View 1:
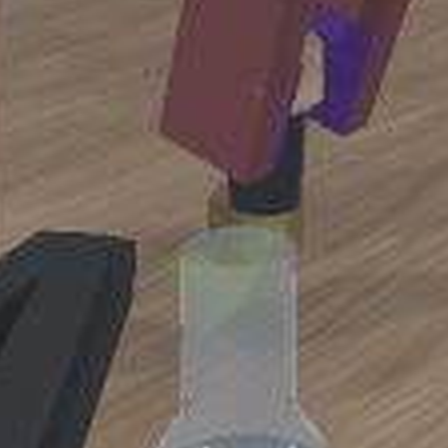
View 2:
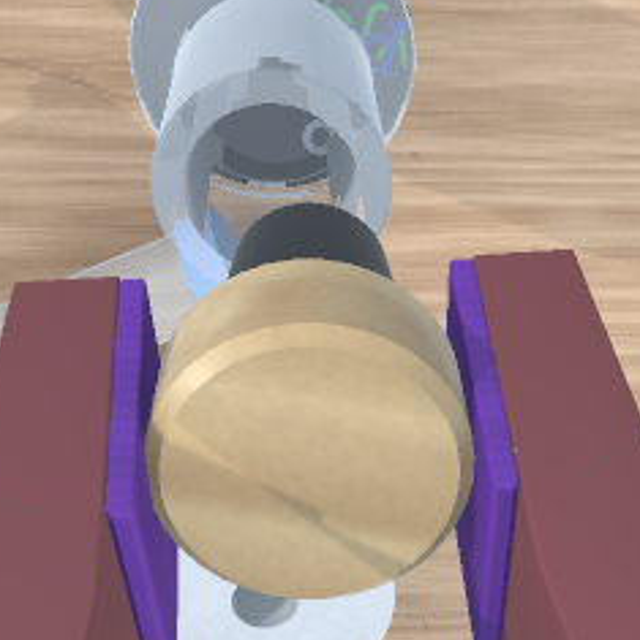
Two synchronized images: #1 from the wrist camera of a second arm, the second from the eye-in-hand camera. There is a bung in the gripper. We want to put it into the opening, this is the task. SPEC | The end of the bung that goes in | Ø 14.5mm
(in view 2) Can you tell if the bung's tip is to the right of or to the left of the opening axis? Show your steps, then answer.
Leading end at (310, 276), opening at (272, 190)
Gap along the axis ≈ 8.4 mm
Pushed straight in, it lands at (308, 236)
Its miss has a component of 34.9 px to the right
Scale that way ≈ 11.84 px/mm
Offset = 34.9 / 11.84 = 2.9 mm
=> right
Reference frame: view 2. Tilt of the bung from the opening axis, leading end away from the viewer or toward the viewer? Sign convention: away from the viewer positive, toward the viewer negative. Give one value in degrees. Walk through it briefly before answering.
Leading end at (310, 276)
20 mm back along its center line: (310, 399)
If it were straight, that would be at (316, 396)
The difference has a component of 3.3 px away from the viewer
At about 12.97 px/mm, that's 3.3 / 12.97 = 0.3 mm
Its rear end leans asin(0.3 / 20) = 1° that way, so its leading end points toward the viewer
=> -1
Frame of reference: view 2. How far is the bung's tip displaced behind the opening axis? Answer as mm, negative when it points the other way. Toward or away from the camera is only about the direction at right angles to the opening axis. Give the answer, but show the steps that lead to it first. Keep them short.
View 2: leading end at (310, 276), opening at (272, 190)
View 1: leading end at (265, 201), opening at (237, 247)
Let g be the gap along the axis, d the offset away from view 2's camera, and s the offset to the right in view 2
s ≈ 2.9 mm
In view 2 it looks 6.7 mm out along the axis: 0.34 g + 0.94 d - 0.04 s = 6.7
In view 1 it looks 7.7 mm out along the axis: 0.92 g - 0.24 d + 0.3 s = 7.7
Solving: g = 8.5 mm, d = 4.2 mm
=> 4.2
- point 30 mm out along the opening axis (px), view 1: (234, 83)
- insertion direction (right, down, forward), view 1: [-0.01, 0.97, 0.24]
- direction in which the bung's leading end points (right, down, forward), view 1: [-0.01, 0.96, 0.26]
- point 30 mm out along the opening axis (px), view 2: (270, 352)
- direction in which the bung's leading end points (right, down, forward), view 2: [-0.07, -0.53, 0.84]
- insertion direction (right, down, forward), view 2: [-0.09, -0.52, 0.85]
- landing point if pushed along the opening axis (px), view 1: (266, 247)
